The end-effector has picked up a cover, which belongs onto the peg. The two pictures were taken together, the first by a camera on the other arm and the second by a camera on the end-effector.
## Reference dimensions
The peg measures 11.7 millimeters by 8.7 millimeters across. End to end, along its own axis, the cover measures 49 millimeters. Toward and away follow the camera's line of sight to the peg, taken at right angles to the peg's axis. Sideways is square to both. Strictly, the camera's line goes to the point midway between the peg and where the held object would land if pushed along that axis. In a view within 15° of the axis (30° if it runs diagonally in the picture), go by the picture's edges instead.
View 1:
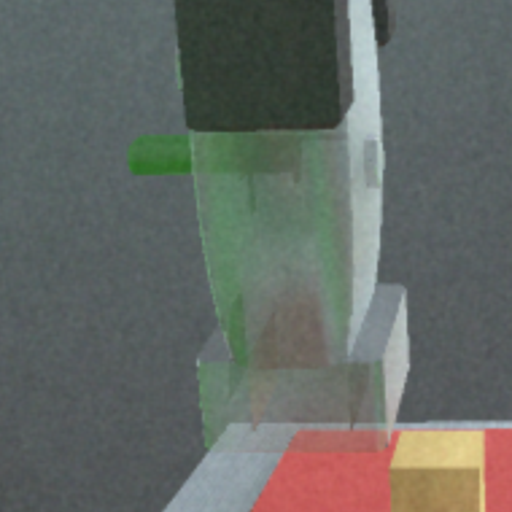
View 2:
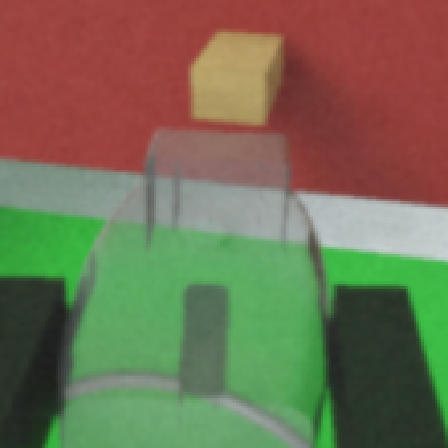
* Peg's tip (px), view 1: [438, 448]
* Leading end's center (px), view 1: [313, 405]
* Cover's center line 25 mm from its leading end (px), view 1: [296, 169]
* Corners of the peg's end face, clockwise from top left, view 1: [401, 431], [483, 430], [479, 467], [389, 468]
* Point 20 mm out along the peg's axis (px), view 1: [433, 254]
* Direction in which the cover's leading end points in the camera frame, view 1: [0.03, 0.96, 0.28]
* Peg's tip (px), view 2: [227, 96]
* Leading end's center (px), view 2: [220, 180]
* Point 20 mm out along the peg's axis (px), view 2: [194, 154]
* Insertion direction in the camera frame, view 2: [0.17, -0.36, 0.92]
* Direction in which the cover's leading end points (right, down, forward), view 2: [0.01, -0.37, 0.93]
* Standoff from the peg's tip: 4.5 mm
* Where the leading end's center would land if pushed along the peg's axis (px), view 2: [226, 167]
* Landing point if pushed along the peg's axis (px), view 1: [315, 448]
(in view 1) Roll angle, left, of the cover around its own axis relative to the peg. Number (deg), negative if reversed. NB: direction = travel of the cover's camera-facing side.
1
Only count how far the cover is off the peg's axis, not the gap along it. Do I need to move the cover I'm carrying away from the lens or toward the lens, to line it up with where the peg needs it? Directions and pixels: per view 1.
I need to move it toward the lens.
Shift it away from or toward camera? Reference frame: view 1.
Toward
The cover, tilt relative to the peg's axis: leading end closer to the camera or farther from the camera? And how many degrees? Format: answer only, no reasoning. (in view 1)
Farther, 9°
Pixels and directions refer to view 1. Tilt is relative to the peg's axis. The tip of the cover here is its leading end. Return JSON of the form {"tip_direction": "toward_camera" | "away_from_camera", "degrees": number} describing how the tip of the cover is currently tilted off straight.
{"tip_direction": "away_from_camera", "degrees": 9}
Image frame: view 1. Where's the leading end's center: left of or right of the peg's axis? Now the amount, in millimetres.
Left, 12.5 mm
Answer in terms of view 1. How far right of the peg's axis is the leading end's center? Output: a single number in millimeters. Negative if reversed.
-12.5
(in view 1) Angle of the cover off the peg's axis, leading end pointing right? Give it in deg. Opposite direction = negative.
1
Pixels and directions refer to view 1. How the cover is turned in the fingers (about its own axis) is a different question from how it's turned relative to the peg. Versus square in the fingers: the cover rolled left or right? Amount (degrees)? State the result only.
Left, 1°
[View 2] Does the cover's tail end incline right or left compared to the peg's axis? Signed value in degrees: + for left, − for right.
-9
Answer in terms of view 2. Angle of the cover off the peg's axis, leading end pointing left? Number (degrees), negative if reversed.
9
